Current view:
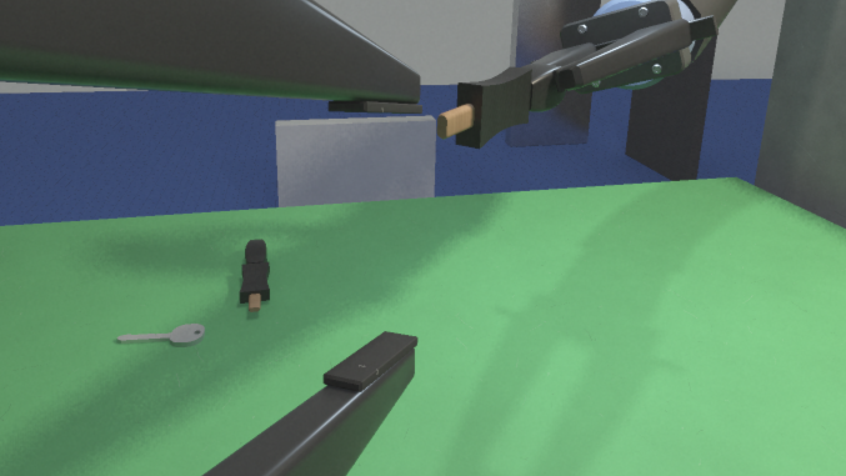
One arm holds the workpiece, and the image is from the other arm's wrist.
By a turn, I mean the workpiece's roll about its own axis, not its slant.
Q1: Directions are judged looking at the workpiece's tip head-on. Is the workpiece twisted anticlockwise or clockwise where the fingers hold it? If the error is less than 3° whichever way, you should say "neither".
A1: clockwise

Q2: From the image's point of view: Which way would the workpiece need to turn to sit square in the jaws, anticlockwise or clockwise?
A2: anticlockwise

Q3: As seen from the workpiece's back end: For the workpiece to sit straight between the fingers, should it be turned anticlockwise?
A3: no

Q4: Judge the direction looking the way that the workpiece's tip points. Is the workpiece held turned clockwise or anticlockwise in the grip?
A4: anticlockwise
